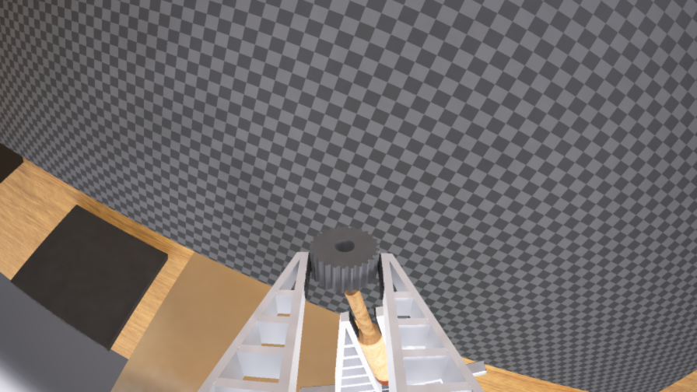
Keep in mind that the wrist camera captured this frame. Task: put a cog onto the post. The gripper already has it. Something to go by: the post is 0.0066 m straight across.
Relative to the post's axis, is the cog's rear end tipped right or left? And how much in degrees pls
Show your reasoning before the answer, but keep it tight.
Leading end at (344, 269)
10 mm back along its center line: (344, 249)
If it were straight, that would be at (337, 253)
The difference has a component of 7.9 px right
At about 2.73 px/mm, that's 7.9 / 2.73 = 2.9 mm
Its rear end leans asin(2.9 / 10) = 17° that way, so its leading end points left
=> 17° right

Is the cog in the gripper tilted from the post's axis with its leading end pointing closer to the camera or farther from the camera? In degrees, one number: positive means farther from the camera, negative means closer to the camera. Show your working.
Leading end at (344, 269)
10 mm back along its center line: (344, 249)
If it were straight, that would be at (337, 253)
The difference has a component of 2.4 px farther from the camera
At about 2.03 px/mm, that's 2.4 / 2.03 = 1.2 mm
Its rear end leans asin(1.2 / 10) = 7° that way, so its leading end points closer to the camera
=> -7

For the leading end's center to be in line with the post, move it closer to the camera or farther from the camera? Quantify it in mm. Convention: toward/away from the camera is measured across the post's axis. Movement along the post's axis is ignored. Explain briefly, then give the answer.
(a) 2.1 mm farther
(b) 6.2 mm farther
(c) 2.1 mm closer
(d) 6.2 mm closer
Leading end at (344, 269), post at (351, 289)
Gap along the axis ≈ 21.9 mm
Pushed straight on, it lands at (356, 299)
Its miss has a component of 11.7 px closer to the camera
Scale that way ≈ 1.88 px/mm
Offset = 11.7 / 1.88 = 6.2 mm
=> b

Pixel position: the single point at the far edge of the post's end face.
(348, 283)

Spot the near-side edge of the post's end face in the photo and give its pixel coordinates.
(353, 294)

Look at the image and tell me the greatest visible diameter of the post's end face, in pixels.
15

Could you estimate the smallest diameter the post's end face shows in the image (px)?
12

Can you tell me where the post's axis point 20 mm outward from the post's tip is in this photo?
(340, 261)
